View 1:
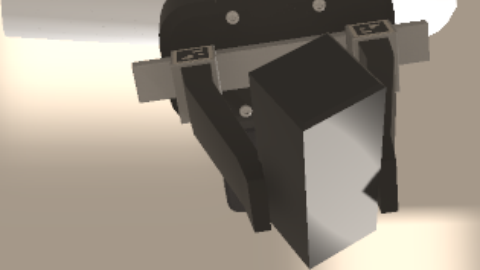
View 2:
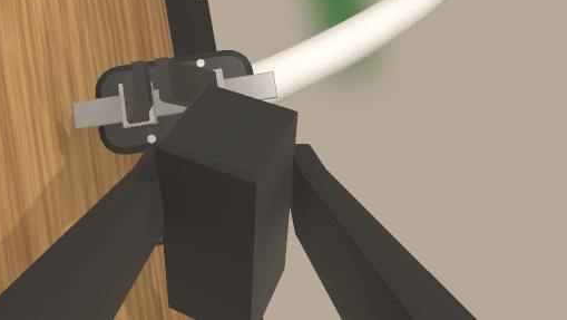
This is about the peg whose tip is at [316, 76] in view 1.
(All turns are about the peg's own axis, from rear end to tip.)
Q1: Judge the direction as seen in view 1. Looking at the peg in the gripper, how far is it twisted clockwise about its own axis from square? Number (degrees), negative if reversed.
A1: -25

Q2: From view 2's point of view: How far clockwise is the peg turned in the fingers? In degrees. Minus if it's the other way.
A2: 25
